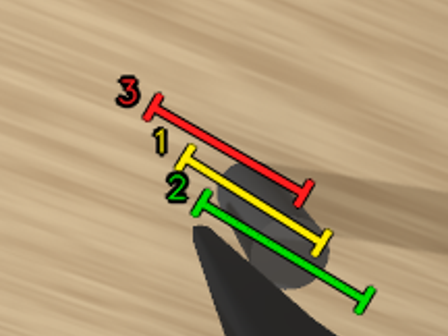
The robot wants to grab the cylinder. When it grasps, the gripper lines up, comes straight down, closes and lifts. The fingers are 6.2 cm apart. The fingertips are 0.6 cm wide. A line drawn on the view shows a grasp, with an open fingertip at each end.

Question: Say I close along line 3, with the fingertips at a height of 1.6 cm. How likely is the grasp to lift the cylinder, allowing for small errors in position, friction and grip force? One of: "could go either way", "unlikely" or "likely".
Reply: unlikely
